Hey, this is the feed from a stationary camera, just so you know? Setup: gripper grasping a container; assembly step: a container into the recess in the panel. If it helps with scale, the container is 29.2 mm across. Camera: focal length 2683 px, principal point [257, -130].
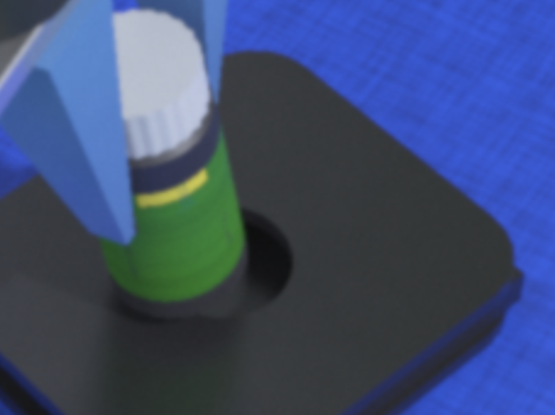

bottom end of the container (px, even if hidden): [179, 266]
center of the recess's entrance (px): [222, 260]
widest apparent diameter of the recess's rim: 142 px
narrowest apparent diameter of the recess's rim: 111 px
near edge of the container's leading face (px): [178, 315]
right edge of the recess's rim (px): [293, 261]
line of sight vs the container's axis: 37°
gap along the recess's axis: 4.3 mm
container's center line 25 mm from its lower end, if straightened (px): [180, 189]
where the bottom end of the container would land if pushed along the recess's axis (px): [179, 279]
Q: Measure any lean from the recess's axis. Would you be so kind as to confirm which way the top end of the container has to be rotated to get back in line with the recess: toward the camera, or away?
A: Away
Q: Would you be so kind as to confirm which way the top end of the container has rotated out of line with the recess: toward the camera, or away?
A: Toward
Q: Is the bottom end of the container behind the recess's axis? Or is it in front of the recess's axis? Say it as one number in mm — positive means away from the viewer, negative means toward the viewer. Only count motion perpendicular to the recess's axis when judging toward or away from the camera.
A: -5.4
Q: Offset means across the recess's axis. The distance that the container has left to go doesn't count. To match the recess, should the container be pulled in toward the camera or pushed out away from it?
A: Pushed out
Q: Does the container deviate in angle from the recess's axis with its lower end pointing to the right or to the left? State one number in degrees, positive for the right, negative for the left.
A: 9
